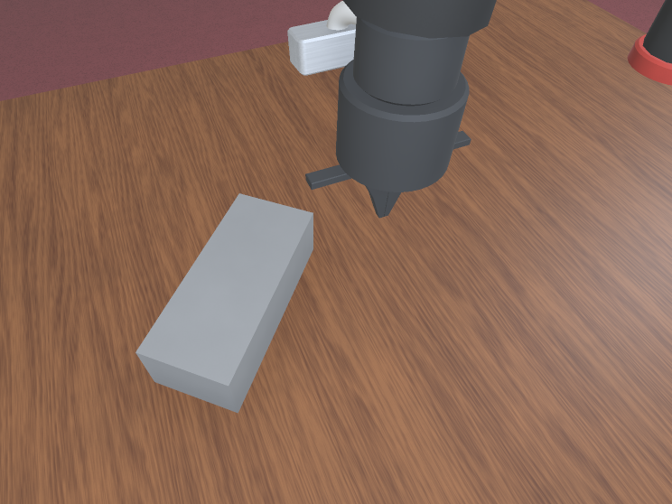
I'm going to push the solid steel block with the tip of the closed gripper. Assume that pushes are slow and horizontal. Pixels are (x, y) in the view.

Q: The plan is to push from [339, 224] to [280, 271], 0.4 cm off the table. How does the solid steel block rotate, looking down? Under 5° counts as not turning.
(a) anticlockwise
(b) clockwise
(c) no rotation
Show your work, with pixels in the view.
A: In the view, it goes mostly left.
The center of mass is at [238, 292]. Projected to the push's height, it's at [241, 305].
The push's line passes through the center of mass.
Pushing left, through the center of mass, slides it with almost no turn.
Answer: c
